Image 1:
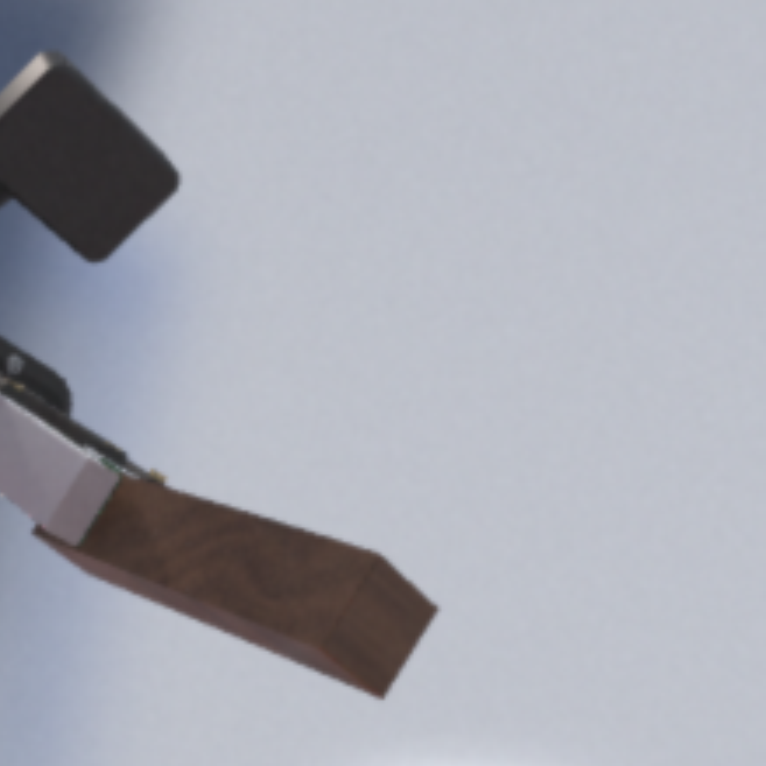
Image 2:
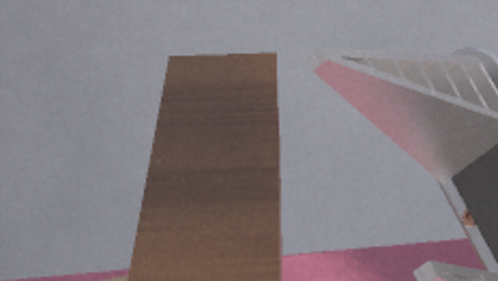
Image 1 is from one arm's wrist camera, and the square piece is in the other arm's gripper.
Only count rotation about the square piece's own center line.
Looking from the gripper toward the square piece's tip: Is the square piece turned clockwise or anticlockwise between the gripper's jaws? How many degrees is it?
anticlockwise, 6°

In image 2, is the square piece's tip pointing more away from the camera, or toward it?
away

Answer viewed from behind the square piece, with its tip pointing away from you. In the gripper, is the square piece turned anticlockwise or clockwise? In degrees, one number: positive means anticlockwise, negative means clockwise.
+6

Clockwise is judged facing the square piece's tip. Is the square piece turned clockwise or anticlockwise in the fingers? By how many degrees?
clockwise, 6°

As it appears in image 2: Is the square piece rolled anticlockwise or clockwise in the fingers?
anticlockwise
